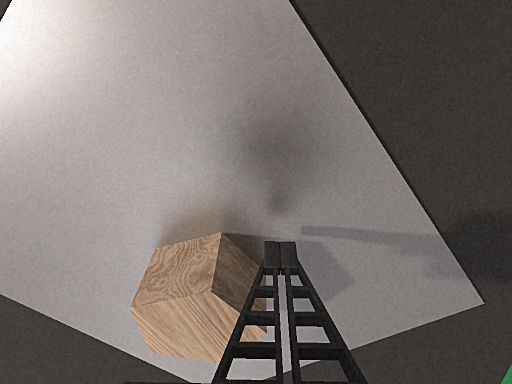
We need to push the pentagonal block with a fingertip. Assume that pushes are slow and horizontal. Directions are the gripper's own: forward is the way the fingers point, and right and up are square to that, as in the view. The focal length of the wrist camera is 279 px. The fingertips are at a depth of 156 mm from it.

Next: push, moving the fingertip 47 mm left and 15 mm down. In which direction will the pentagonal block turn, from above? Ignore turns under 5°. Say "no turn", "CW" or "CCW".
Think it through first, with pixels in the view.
The push goes from (279, 245) to (198, 262).
In the view, it goes mostly left.
The center of mass is at (203, 299). Projected to the push's height, it's at (204, 291).
The push's line passes above the center of mass.
Pushing left, above the center of mass, turns it counterclockwise.
Answer: CCW
